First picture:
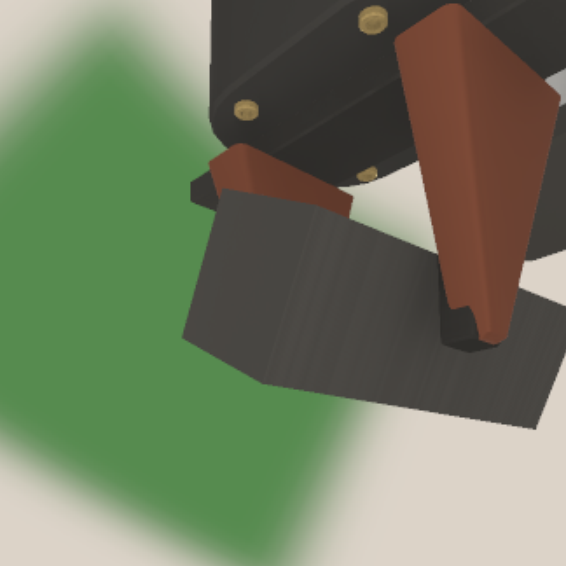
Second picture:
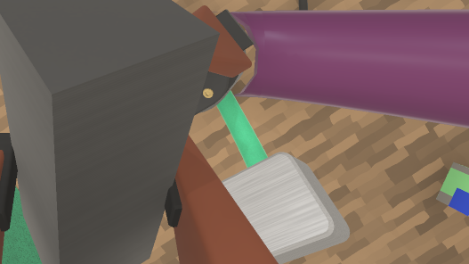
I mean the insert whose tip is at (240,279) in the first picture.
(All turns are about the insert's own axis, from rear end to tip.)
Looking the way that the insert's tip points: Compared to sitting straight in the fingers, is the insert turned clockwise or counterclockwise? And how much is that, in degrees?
27° counterclockwise

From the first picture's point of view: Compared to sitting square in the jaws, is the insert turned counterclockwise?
no

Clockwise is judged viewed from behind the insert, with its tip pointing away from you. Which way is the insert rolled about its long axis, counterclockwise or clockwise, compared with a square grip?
counterclockwise

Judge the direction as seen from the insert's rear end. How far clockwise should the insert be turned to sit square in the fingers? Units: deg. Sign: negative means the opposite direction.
27
